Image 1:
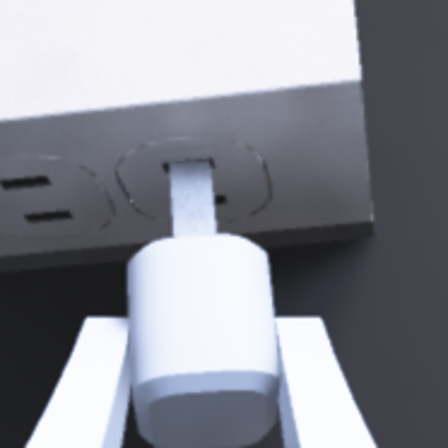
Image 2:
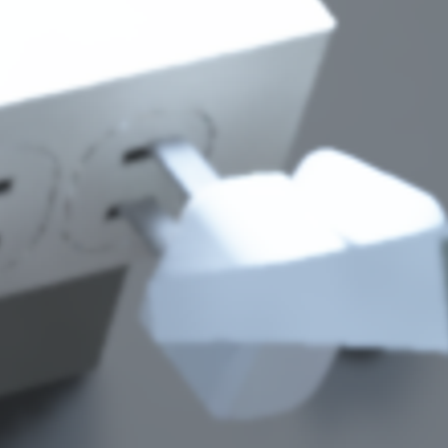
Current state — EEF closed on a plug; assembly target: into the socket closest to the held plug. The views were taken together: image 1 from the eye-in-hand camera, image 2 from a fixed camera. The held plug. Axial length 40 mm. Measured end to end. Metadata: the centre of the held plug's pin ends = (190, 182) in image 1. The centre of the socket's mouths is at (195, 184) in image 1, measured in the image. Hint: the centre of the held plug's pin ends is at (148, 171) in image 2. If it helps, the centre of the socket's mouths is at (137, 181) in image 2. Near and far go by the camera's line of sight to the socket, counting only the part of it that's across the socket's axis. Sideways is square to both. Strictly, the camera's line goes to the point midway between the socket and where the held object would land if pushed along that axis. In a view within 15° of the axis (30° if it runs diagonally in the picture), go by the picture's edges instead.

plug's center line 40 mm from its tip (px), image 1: (208, 421)
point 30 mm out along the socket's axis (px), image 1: (198, 356)
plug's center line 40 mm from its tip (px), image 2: (295, 352)
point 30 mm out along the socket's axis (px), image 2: (233, 321)
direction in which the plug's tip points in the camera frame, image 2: [-0.44, -0.64, 0.63]
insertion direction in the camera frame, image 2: [-0.38, -0.68, 0.62]
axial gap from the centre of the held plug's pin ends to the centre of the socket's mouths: 2.0 mm
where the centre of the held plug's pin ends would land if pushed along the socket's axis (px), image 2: (142, 162)
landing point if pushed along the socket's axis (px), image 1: (190, 172)
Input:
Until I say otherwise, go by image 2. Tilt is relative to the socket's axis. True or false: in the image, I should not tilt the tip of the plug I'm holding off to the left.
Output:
True
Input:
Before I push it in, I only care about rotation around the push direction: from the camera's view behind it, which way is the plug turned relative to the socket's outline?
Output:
Clockwise
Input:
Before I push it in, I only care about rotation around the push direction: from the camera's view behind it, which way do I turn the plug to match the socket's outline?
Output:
Counterclockwise
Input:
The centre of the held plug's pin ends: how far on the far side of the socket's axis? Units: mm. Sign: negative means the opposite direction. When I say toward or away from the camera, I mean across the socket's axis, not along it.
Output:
-3.6
